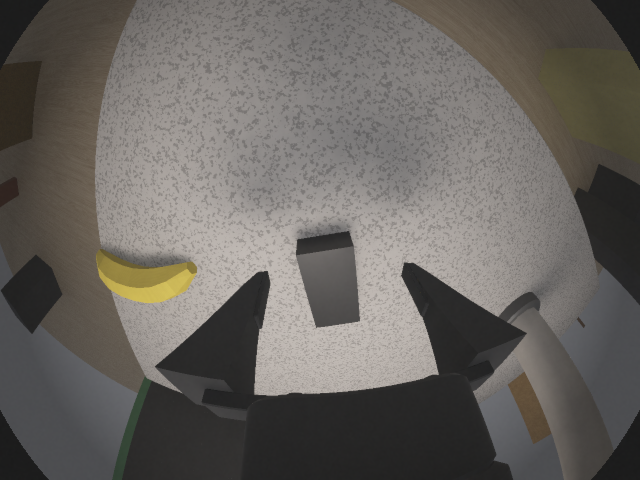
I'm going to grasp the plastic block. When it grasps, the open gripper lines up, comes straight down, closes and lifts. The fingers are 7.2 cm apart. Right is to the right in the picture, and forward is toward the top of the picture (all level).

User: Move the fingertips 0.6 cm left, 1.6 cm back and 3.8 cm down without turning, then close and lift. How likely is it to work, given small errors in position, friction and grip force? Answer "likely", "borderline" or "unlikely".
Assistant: likely

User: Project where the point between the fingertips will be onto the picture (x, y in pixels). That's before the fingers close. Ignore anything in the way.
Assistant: (322, 258)

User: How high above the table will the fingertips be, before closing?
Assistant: 1.1 cm

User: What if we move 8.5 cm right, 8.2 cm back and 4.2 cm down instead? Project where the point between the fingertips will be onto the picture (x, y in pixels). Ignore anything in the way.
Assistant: (416, 307)

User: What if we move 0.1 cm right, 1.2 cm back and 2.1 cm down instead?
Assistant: (334, 268)
